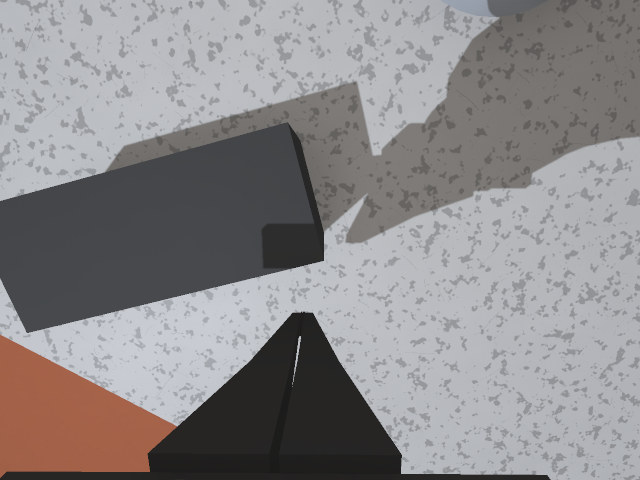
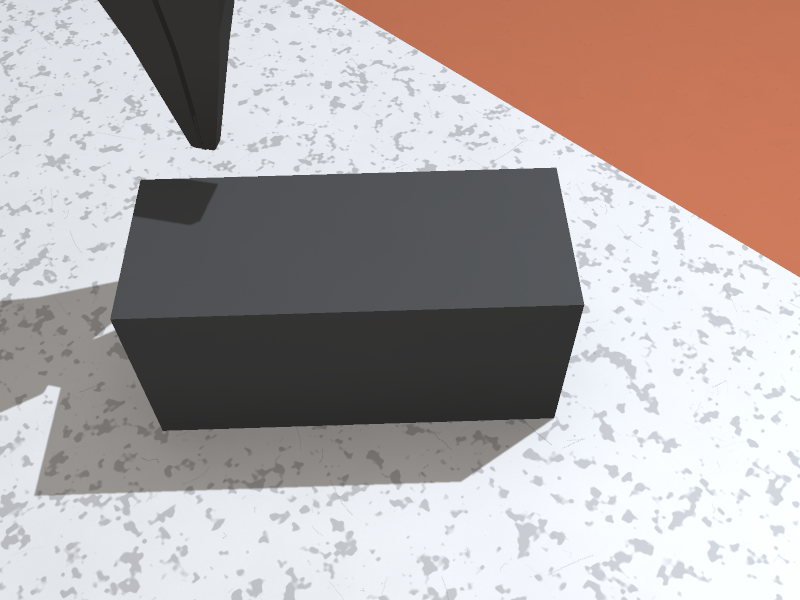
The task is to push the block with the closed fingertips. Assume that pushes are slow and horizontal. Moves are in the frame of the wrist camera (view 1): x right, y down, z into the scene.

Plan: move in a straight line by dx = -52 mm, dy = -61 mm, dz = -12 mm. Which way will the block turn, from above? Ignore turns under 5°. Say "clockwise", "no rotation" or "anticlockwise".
anticlockwise
